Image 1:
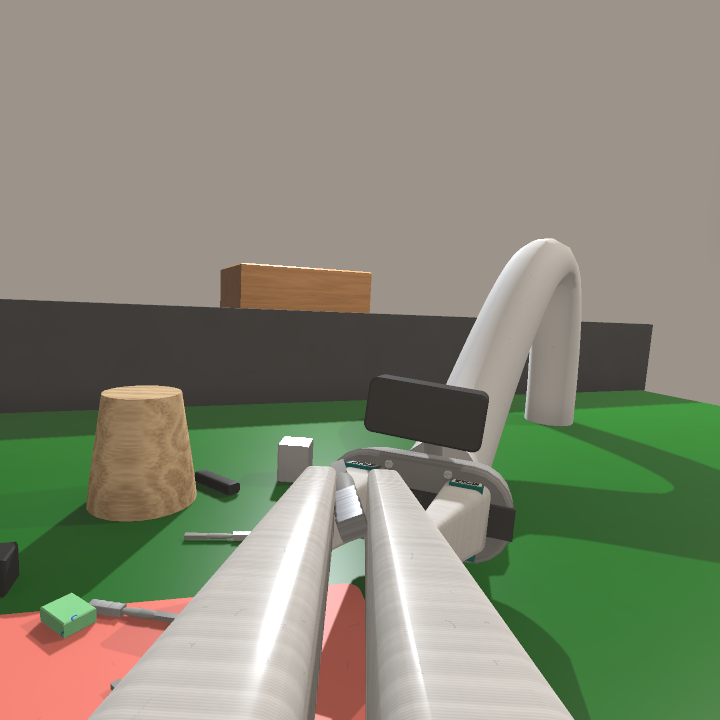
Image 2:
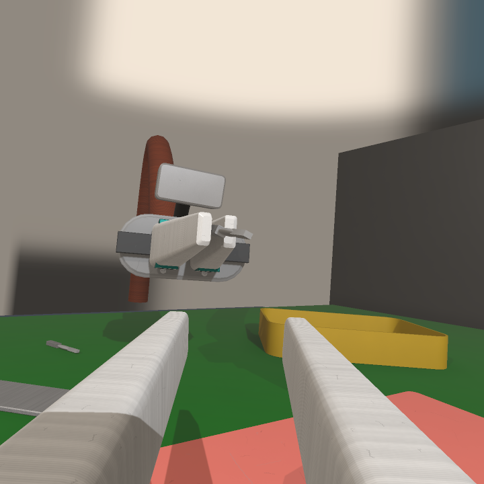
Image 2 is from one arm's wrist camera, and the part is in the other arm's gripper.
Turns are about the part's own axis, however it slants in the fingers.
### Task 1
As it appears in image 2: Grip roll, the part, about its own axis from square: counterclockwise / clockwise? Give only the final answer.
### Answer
clockwise
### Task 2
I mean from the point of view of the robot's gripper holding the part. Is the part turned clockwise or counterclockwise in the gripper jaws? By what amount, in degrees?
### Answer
21° counterclockwise
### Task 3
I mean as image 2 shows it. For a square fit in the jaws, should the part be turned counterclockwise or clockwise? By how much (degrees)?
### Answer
21° counterclockwise
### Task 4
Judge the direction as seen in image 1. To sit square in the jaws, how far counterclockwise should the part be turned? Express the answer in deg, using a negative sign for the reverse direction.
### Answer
-21
